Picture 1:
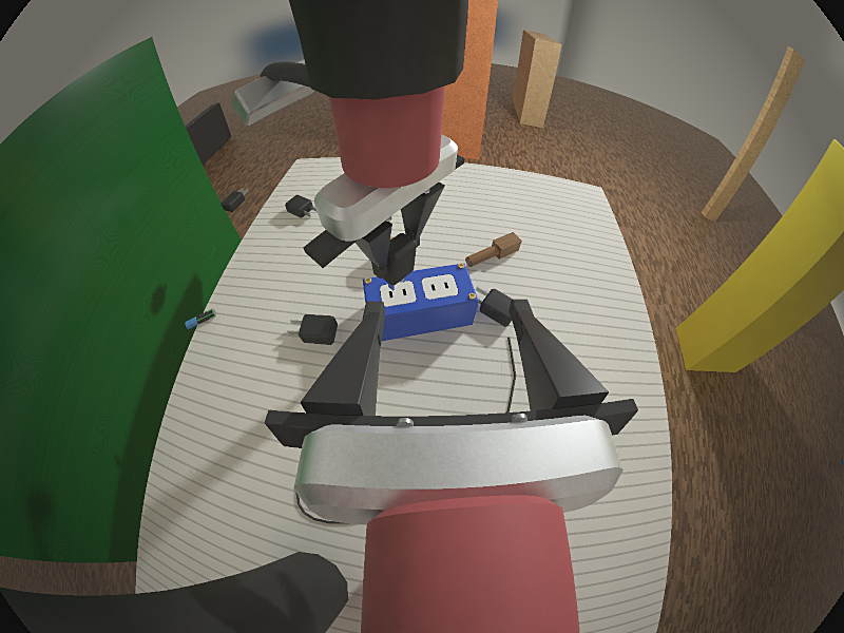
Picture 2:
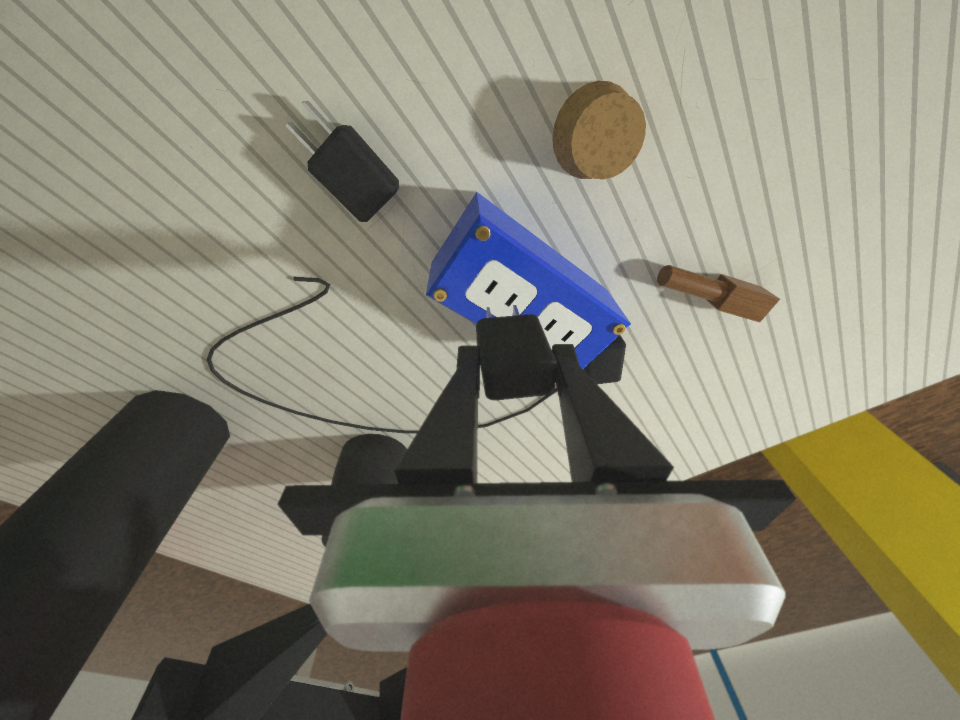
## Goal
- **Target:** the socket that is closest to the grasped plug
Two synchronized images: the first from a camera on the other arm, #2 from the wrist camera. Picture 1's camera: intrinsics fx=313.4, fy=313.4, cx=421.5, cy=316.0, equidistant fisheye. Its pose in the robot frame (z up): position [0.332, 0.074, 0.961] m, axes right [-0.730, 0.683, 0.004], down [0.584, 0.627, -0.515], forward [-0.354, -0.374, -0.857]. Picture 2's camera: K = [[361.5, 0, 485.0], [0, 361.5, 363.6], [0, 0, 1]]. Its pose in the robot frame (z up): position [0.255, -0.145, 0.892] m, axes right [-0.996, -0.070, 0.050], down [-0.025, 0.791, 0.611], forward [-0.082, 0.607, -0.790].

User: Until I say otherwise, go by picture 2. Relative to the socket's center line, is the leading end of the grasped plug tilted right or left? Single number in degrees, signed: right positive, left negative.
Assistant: -3

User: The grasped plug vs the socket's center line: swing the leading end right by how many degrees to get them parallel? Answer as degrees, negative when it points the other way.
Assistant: 3
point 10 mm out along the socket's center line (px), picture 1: [397, 286]

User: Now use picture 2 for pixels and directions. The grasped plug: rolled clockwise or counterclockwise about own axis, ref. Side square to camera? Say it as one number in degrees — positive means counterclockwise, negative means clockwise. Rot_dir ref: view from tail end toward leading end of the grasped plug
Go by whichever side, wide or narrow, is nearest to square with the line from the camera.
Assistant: -14
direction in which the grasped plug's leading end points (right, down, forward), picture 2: [-0.12, -0.65, 0.75]
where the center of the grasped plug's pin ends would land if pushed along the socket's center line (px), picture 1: [397, 294]
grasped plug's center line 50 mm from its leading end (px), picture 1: [398, 244]

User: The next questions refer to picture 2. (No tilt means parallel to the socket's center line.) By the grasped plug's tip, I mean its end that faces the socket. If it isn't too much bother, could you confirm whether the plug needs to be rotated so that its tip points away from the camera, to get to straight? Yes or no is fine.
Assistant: Yes

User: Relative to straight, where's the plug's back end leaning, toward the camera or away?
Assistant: It's leaning away from the camera.
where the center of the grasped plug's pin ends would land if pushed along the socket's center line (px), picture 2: [498, 295]
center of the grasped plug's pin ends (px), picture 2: [501, 311]
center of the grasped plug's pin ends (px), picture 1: [396, 284]

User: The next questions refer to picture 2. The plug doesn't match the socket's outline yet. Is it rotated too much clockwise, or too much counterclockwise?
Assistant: It's rotated too much counterclockwise.

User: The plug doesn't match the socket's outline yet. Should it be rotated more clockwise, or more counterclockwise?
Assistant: It should be rotated more clockwise.
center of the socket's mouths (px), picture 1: [397, 293]

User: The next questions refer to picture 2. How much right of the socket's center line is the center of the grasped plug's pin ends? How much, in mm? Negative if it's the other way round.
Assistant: -1.7

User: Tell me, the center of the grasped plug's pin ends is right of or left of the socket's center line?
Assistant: left
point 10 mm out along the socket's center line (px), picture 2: [503, 303]
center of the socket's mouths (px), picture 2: [501, 293]
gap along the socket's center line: 15.9 mm

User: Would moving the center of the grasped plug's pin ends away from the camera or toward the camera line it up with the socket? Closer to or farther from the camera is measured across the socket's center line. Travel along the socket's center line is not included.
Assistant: toward
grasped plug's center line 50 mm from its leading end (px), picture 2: [521, 383]

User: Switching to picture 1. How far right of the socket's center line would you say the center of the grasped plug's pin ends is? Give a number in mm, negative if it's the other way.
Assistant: -0.4

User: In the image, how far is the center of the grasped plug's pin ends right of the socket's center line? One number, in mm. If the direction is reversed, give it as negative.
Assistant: -0.4

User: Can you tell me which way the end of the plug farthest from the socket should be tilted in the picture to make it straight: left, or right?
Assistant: Left

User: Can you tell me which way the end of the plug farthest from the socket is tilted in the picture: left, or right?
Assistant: Right
